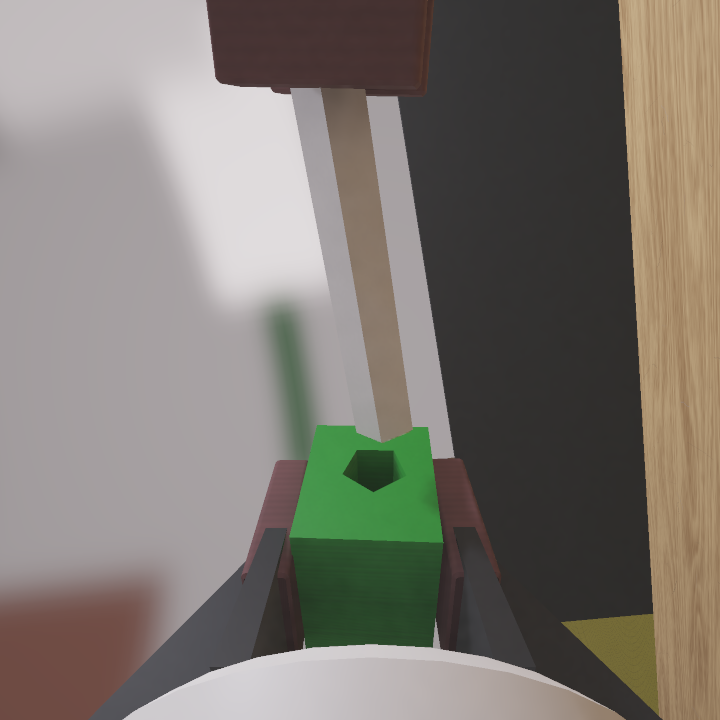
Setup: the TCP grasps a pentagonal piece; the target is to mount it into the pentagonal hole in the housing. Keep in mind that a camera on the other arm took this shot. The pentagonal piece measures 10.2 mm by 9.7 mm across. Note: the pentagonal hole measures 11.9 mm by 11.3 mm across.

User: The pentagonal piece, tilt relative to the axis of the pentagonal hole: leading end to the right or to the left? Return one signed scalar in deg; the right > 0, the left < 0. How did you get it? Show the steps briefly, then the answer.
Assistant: Leading end at [385, 429]
50 mm back along its center line: [335, 122]
If it were straight, that would be at [388, 111]
The difference has a component of 54.7 px to the left
At about 7.45 px/mm, that's 54.7 / 7.45 = 7.3 mm
Its back end leans asin(7.3 / 50) = 8° that way, so its leading end points to the right
So: 8
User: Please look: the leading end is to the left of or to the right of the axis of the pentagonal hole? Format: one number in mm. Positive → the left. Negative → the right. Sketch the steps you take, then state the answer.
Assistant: Leading end at [385, 429], pentagonal hole at [374, 467]
Gap along the axis ≈ 8.3 mm
Pushed straight in, it lands at [385, 464]
Its miss has a component of 11.3 px to the right
Scale that way ≈ 5.27 px/mm
Offset = 11.3 / 5.27 = 2.1 mm
So: -2.1
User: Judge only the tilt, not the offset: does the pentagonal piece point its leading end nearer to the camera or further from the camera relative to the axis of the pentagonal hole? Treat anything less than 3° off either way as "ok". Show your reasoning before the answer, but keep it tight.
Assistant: If it were straight, the pentagonal piece would be seen about 53° from end-on
It's seen about 60° from end-on
Its back end leans 60 - 53 = 7° further from the camera, so its leading end points nearer to the camera
So: Nearer
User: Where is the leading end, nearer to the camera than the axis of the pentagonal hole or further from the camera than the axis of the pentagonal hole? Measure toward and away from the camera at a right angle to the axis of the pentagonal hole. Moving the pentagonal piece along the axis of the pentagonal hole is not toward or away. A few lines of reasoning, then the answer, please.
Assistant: Leading end at [385, 429], pentagonal hole at [374, 467]
Gap along the axis ≈ 8.3 mm
Pushed straight in, it lands at [385, 464]
Its miss has a component of 3.6 px further from the camera
Scale that way ≈ 3.64 px/mm
Offset = 3.6 / 3.64 = 1.0 mm
So: Further
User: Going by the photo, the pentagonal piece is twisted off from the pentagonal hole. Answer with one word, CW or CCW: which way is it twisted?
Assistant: CW
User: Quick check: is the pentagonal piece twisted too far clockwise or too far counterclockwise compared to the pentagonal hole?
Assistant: clockwise
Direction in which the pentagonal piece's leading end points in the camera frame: [0.16, 0.93, 0.34]
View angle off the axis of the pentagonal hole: 48°
